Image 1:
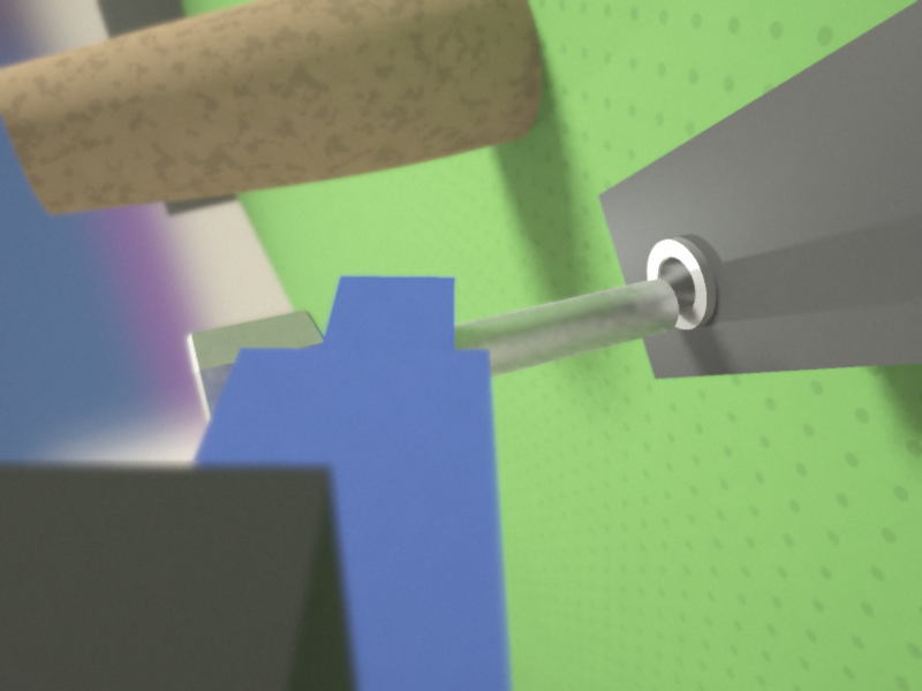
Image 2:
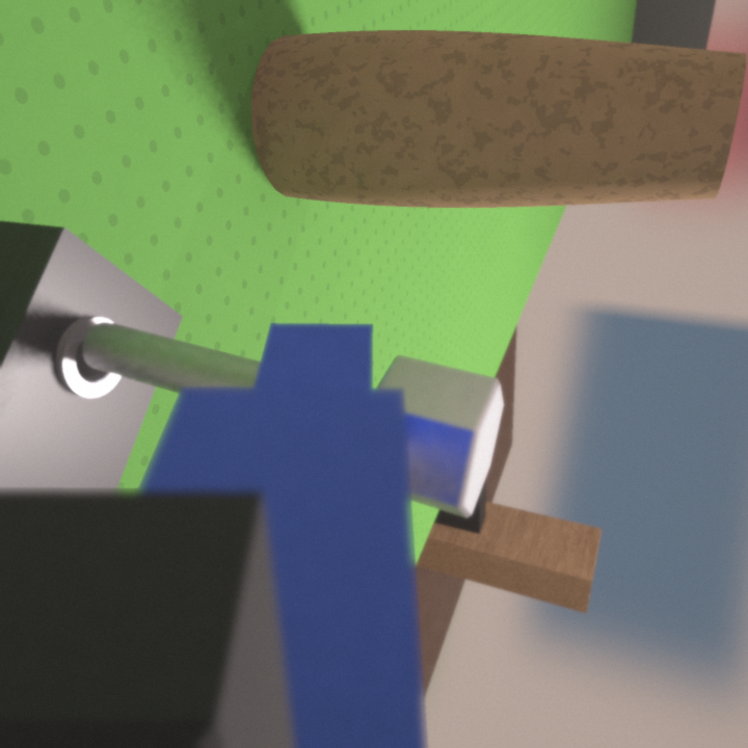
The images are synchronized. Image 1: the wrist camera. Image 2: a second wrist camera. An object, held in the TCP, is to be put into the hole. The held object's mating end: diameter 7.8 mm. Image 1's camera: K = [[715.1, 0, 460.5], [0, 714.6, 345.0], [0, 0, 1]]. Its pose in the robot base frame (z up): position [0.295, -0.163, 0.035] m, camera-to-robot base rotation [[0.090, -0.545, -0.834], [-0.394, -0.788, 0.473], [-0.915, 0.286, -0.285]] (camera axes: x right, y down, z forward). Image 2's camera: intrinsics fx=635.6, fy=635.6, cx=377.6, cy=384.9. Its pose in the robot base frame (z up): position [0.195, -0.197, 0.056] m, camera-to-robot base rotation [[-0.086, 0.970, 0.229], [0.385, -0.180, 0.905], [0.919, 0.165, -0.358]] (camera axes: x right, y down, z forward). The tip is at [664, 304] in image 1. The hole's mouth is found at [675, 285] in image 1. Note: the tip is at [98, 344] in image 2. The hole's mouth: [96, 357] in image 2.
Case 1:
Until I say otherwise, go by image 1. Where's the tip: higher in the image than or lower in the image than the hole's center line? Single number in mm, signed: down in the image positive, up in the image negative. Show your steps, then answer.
Tip at [664, 304], hole at [675, 285]
Gap along the axis ≈ 1.5 mm
Pushed straight in, it lands at [673, 301]
Its miss has a component of 14.7 px down in the image
Scale that way ≈ 7.01 px/mm
Offset = 14.7 / 7.01 = 2.1 mm
Final answer: 2.1
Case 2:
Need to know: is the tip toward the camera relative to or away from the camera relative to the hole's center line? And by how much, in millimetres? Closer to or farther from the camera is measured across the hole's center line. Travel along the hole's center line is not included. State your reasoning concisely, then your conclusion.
Image 1: tip at [664, 304], hole at [675, 285]
Image 2: tip at [98, 344], hole at [96, 357]
Let g be the gap along the axis, d the offset away from image 1's camera, and s the offset downward in image 1
s ≈ 2.1 mm
In image 1 it looks 2.2 mm out along the axis: 0.83 g + 0.56 d - 0.01 s = 2.2
In image 2 it looks -2.2 mm across the axis (down is positive): -0.98 d - 0.2 s = -2.2
Solving: g = 1.5 mm, d = 1.8 mm
Final answer: away, 1.8 mm
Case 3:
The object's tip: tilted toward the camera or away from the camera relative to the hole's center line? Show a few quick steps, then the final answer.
Tip at [664, 304]
50 mm back along its center line: [322, 388]
If it were straight, that would be at [326, 413]
The difference has a component of 2.0 px toward the camera
At about 0.73 px/mm, that's 2.0 / 0.73 = 2.7 mm
Its tail end leans asin(2.7 / 50) = 3° that way, so its tip points away from the camera
Final answer: away
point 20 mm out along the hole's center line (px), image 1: [551, 324]
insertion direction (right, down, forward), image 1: [0.91, -0.29, 0.29]
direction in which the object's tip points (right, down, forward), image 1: [0.92, -0.22, 0.34]
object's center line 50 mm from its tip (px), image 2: [388, 424]
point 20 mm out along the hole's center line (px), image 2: [197, 377]
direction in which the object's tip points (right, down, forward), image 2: [-0.92, -0.24, 0.31]
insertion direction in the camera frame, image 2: [-0.92, -0.17, 0.36]
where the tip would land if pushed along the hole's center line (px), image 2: [91, 343]
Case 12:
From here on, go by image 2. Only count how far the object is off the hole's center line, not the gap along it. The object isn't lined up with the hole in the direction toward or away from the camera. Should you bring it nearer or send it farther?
Farther
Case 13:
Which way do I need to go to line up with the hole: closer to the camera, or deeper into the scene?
Deeper into the scene.
